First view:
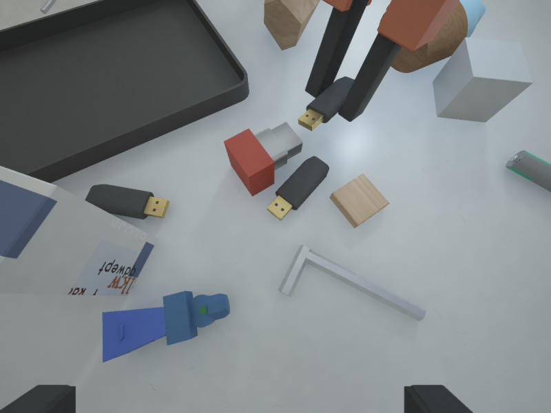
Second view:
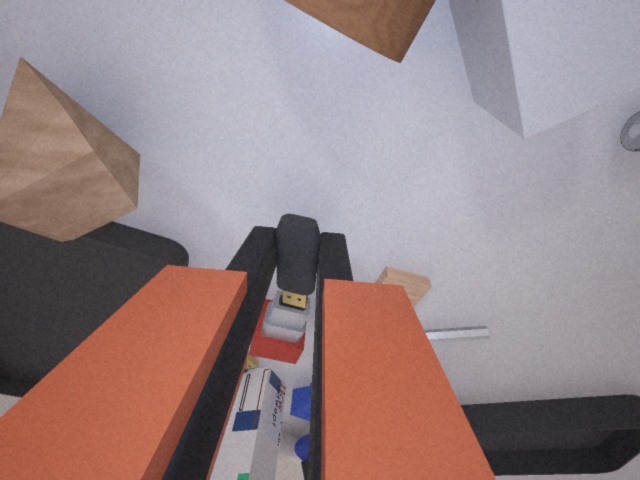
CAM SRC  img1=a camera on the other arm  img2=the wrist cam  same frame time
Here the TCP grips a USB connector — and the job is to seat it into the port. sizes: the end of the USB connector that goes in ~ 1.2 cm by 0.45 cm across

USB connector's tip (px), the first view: (304, 125)
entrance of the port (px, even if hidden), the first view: (293, 137)
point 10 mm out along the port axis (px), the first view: (305, 130)
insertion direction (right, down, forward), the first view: [-0.83, 0.51, -0.20]
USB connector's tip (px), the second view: (295, 302)
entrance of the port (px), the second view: (292, 302)
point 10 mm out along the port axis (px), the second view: (297, 291)
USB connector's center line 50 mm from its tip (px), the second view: (298, 222)
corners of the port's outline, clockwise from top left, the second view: (281, 296), (304, 301), (303, 309), (280, 303)
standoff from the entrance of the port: 8.5 mm
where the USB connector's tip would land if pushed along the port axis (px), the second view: (290, 311)
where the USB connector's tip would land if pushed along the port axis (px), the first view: (294, 131)
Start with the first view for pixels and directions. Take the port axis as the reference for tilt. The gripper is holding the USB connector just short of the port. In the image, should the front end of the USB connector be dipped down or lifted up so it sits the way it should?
up
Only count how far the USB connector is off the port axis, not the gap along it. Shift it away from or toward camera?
Away
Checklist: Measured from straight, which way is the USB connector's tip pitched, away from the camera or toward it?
The tip is pitched 7° toward the camera.
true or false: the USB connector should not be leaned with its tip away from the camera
false
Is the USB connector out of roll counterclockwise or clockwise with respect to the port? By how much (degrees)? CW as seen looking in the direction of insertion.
clockwise, 12°
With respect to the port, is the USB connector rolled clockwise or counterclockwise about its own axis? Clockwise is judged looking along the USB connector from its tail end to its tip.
clockwise
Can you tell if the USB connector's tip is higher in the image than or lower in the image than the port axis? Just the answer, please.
higher
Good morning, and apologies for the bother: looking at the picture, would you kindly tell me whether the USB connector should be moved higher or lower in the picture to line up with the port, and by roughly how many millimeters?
Lower, by 3.2 mm
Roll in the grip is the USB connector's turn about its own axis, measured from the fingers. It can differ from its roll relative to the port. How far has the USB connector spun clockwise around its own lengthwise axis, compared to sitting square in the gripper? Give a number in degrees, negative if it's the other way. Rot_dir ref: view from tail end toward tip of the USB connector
12
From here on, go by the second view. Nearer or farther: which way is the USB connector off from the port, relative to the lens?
Nearer
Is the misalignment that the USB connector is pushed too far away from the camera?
No
